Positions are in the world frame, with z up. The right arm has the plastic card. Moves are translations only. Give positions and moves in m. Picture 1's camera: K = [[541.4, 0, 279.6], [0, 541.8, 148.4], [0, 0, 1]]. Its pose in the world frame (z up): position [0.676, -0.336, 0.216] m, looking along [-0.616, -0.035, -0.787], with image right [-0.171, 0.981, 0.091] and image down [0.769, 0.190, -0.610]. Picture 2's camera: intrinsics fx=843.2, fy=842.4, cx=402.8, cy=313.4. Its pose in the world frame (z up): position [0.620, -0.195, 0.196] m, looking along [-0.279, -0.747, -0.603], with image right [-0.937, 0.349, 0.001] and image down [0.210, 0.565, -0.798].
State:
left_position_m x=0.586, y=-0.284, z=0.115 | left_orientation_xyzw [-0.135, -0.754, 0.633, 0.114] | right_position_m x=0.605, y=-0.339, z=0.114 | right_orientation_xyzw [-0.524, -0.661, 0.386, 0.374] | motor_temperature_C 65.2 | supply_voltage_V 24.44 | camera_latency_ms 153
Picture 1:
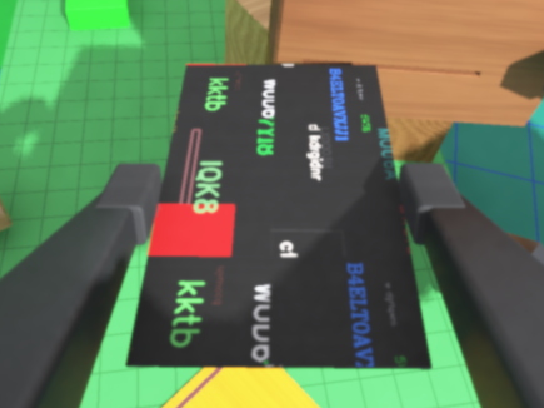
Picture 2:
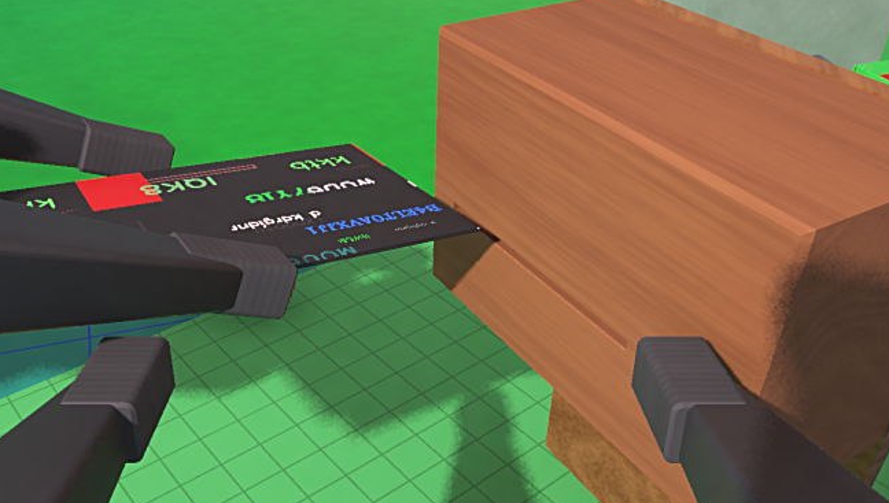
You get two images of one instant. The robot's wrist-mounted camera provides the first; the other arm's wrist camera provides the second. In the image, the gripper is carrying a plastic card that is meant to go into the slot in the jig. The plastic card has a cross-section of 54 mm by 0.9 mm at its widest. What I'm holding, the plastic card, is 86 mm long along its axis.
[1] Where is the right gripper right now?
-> x=0.605, y=-0.339, z=0.114

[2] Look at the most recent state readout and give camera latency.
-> 153 ms
